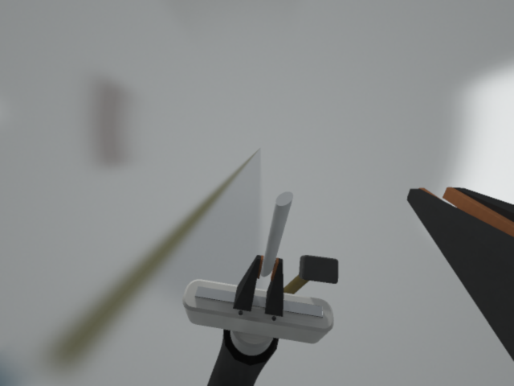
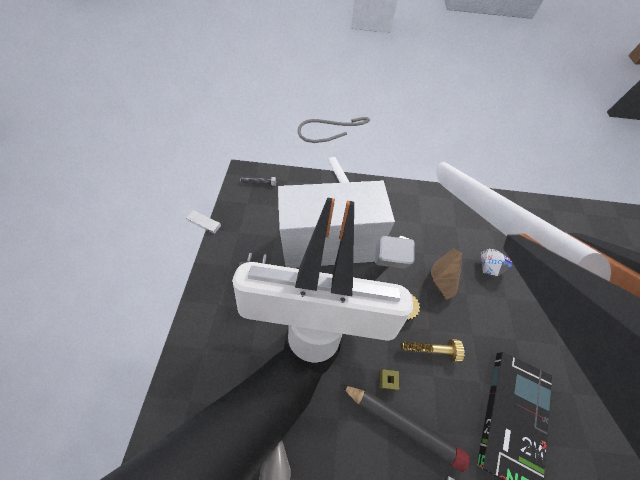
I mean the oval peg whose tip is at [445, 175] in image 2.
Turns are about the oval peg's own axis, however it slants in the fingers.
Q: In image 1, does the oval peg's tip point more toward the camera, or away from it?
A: toward
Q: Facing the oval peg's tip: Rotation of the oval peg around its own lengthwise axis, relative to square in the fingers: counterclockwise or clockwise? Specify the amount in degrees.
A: clockwise, 32°
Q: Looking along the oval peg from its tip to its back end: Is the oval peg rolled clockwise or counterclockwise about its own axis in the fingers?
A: clockwise
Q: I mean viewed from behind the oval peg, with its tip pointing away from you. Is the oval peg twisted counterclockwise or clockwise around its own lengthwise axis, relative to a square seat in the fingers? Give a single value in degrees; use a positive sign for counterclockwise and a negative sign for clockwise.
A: 32
